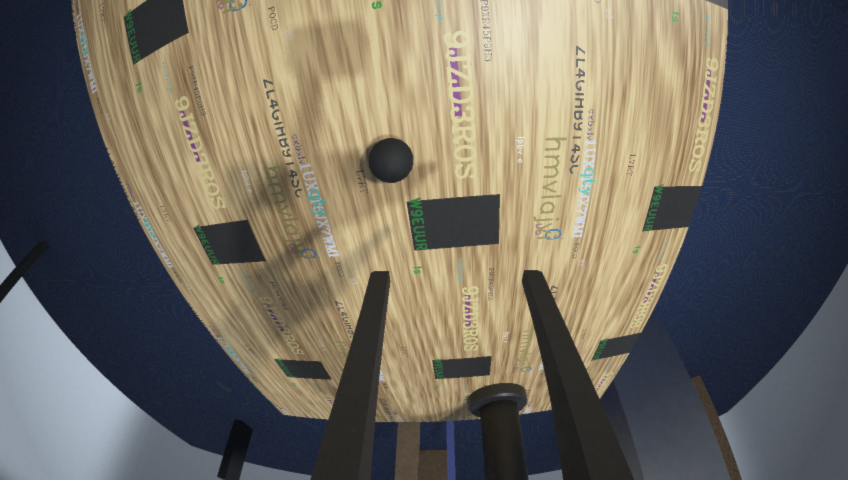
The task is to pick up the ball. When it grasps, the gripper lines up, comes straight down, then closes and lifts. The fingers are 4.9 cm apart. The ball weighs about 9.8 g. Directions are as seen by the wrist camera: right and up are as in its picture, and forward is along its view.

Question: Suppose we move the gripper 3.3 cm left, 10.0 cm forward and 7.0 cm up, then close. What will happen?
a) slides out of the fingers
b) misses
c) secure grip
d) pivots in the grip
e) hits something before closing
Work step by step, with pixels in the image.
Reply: Open fingertips: (358, 157) and (429, 156)
Their height above the table: 1.7 cm
Way in: clear.
The fingers overlap it by 1.5 cm from their tips.
Width at the pads: 3.0 cm
Once gripped, the pads press on it about 10° from head-on.
Weight: about 9.8 g
Center of mass: (390, 160), 0.3 cm horizontally from the middle of where it's gripped
The pads can hold that.
Answer: c

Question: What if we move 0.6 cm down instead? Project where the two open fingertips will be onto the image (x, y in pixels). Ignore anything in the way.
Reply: (389, 292) and (522, 291)

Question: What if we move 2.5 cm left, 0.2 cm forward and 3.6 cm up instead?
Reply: (327, 181) and (456, 179)

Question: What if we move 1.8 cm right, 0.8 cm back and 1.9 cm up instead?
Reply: (441, 222) and (576, 223)

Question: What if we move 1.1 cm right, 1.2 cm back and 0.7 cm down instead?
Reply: (418, 301) and (561, 298)
